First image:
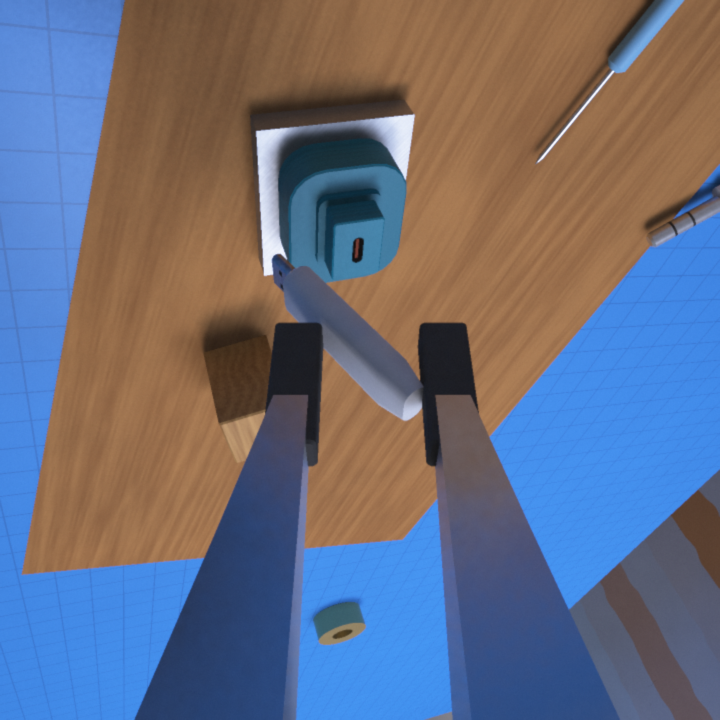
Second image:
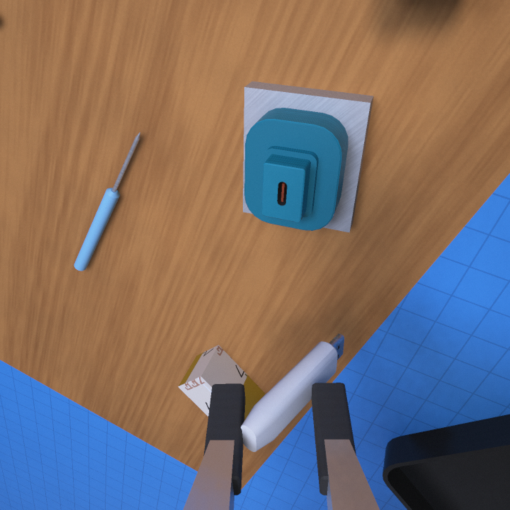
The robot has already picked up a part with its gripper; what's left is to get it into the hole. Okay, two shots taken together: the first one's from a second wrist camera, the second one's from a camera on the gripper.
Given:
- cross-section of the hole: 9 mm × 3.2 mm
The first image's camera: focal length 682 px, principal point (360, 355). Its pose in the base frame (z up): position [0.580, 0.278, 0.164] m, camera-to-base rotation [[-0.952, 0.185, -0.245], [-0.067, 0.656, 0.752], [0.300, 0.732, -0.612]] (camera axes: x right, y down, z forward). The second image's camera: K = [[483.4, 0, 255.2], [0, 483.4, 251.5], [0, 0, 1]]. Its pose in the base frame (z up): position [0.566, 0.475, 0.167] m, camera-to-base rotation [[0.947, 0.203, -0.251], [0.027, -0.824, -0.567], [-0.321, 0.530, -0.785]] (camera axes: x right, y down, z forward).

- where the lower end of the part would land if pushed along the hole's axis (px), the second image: (357, 280)
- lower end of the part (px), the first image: (277, 268)
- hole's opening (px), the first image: (357, 250)
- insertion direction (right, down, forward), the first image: [-0.30, -0.73, 0.61]
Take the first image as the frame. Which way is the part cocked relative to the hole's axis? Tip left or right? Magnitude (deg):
left, 20°
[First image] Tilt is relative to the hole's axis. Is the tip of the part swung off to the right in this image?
No.
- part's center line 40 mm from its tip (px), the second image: (254, 432)
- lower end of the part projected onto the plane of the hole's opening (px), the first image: (245, 175)
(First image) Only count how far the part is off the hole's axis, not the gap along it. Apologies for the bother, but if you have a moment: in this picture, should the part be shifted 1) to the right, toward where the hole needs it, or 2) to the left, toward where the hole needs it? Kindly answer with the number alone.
1
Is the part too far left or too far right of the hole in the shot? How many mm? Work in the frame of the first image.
Left, 19.0 mm
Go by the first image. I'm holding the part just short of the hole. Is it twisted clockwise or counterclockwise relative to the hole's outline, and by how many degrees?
Counterclockwise, 4 degrees.
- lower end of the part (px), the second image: (340, 344)
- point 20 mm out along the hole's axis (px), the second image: (263, 222)
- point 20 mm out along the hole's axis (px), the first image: (380, 300)
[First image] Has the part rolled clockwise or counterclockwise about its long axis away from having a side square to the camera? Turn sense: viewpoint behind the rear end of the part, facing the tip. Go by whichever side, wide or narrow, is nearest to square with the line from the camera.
clockwise
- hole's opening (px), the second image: (282, 193)
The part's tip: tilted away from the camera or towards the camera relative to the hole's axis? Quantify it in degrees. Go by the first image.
towards, 7°
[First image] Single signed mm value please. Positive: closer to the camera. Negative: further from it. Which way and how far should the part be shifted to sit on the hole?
-36.1
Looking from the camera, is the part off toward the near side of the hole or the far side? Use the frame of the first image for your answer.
Near side
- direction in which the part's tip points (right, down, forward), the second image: [0.64, -0.42, 0.65]
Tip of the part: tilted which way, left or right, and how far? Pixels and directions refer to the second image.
20° to the right
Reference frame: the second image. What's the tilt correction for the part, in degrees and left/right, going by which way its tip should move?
20° left
